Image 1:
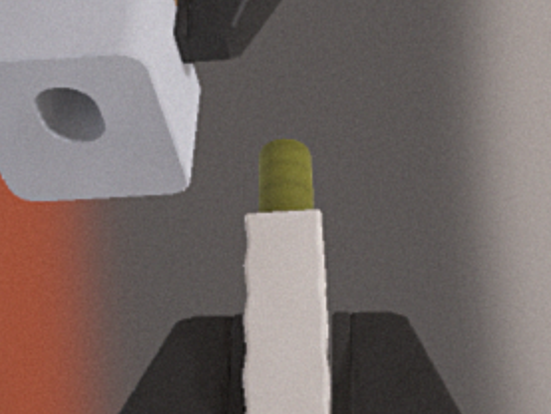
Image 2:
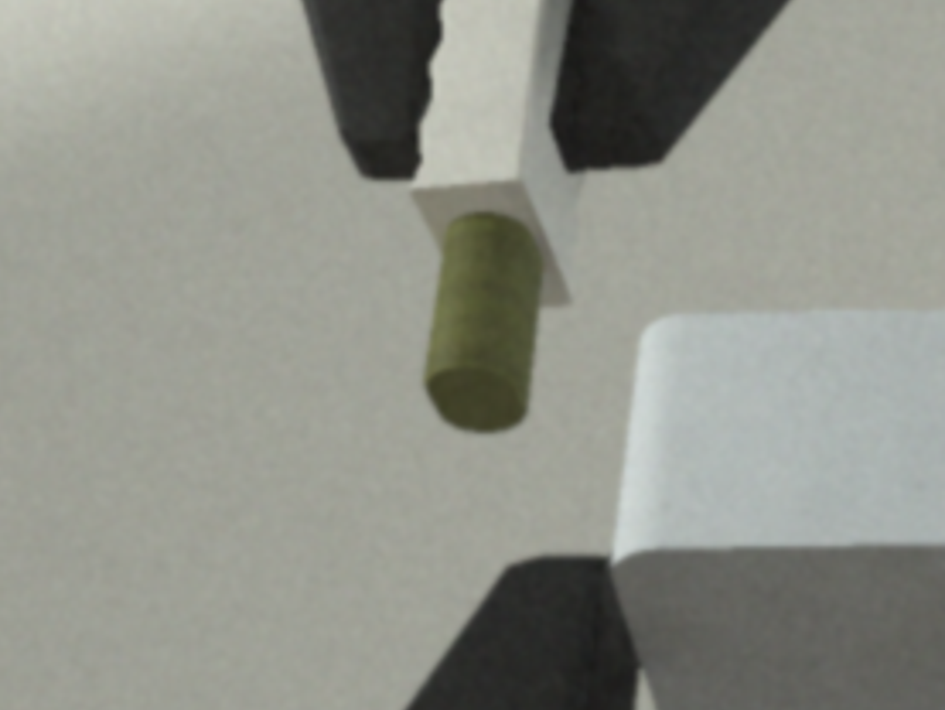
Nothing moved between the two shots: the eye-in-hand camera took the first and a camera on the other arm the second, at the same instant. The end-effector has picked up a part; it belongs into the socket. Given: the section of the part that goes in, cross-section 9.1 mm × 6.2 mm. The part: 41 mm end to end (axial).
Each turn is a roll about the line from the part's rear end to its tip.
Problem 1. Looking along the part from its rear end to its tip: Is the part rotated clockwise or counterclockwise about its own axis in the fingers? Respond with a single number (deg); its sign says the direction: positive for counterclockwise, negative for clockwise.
0.0
